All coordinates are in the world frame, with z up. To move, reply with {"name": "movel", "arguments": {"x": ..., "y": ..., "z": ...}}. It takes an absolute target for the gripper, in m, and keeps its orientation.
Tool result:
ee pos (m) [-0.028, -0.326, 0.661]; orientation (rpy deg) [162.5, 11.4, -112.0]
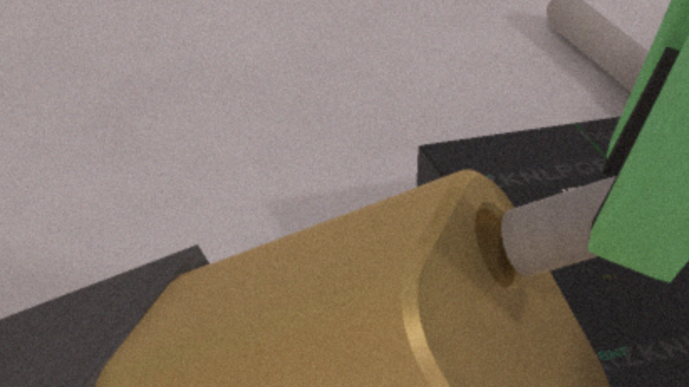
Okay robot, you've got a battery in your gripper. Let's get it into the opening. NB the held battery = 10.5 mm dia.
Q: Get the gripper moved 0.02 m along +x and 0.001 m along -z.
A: {"name": "movel", "arguments": {"x": -0.008, "y": -0.326, "z": 0.660}}
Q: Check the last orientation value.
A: [162.5, 11.4, -112.0]
